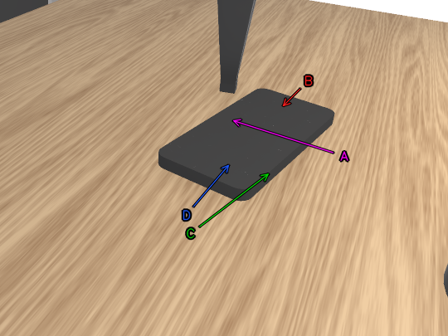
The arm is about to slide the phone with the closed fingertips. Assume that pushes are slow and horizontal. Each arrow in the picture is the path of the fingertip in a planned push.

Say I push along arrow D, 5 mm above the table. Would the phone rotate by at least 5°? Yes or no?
No
